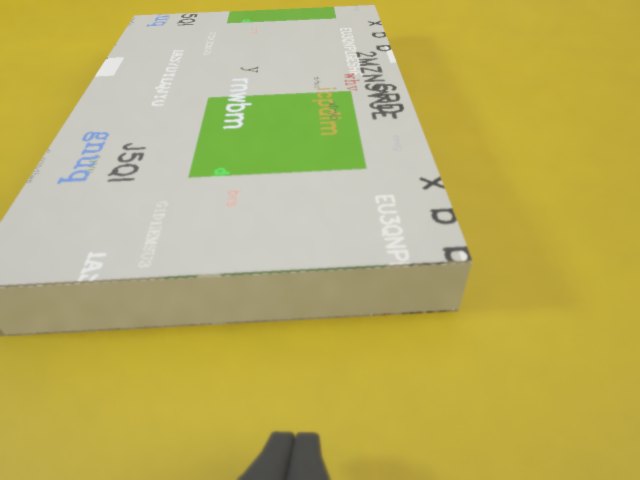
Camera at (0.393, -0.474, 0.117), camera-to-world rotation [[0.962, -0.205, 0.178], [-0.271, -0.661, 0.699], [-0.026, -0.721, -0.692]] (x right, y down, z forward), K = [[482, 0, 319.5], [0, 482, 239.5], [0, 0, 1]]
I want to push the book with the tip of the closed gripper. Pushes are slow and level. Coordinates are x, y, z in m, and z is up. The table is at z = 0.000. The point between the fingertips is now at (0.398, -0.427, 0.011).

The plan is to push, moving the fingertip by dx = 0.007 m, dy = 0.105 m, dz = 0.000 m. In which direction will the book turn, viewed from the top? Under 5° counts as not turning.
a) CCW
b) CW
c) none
c
